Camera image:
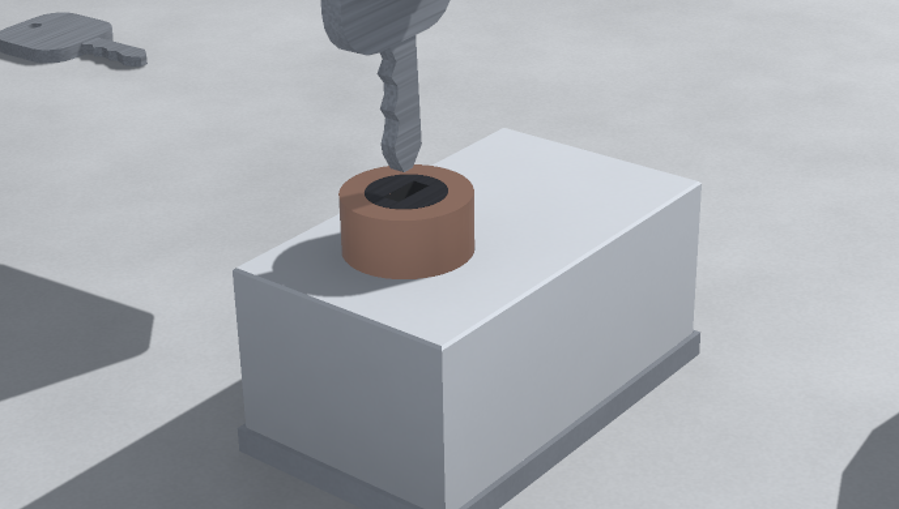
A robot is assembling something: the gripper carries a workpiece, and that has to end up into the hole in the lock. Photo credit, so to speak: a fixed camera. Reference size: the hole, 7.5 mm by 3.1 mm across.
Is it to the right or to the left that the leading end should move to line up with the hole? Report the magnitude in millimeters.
Right, 0.6 mm
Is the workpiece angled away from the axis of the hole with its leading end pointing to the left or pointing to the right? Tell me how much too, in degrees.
Right, 1°
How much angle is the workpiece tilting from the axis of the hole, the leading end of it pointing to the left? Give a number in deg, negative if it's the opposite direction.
-1
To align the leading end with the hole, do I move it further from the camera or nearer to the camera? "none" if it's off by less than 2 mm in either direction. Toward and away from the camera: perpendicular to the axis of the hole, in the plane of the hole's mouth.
none
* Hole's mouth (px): (406, 191)
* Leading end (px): (401, 168)
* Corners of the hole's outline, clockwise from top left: (383, 197), (413, 181), (429, 185), (398, 202)
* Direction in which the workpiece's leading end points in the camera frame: [0.06, 0.88, 0.48]
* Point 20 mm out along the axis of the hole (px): (402, 69)
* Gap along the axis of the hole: 4.0 mm
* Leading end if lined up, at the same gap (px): (405, 167)
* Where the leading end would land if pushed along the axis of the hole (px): (402, 191)
